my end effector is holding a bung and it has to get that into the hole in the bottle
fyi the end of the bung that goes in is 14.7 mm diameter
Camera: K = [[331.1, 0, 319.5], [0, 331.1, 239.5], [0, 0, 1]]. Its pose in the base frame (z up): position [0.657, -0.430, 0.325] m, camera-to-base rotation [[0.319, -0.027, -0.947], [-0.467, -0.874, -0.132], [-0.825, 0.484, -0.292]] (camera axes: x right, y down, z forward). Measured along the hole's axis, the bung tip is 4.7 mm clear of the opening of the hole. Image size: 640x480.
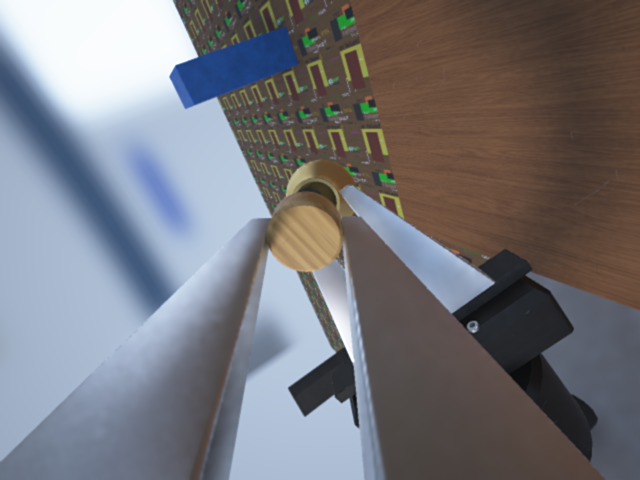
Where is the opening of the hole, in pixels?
(315, 203)
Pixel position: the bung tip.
(308, 205)
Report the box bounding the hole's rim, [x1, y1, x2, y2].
[294, 181, 336, 224]
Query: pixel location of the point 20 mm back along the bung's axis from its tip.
(306, 225)
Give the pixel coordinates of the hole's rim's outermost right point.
(336, 203)
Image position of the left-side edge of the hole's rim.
(294, 203)
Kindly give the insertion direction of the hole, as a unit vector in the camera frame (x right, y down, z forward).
[0.05, -0.18, 0.98]
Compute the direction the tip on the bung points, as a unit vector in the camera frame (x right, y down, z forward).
[0.00, -0.39, 0.92]
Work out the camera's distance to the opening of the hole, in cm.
12.0 cm
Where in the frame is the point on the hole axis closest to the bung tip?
(314, 203)
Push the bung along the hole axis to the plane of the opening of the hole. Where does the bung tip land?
(309, 204)
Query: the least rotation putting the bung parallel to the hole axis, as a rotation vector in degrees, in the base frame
[-5, 4, 12]
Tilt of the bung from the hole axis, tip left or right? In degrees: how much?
2.8° left
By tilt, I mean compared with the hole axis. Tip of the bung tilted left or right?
Left
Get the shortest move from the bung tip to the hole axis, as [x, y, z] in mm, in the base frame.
[0.9, -0.5, -2.0]
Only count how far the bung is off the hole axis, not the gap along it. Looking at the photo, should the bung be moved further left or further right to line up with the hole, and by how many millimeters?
Further right, 2 mm
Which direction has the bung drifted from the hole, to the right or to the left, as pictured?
It has drifted to the left.
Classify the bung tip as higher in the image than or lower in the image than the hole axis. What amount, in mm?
1 mm lower
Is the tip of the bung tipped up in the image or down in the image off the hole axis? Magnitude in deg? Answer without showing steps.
13.0° up
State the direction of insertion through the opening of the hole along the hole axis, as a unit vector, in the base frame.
[-0.91, 0.00, -0.41]
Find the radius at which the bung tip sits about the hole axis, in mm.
2
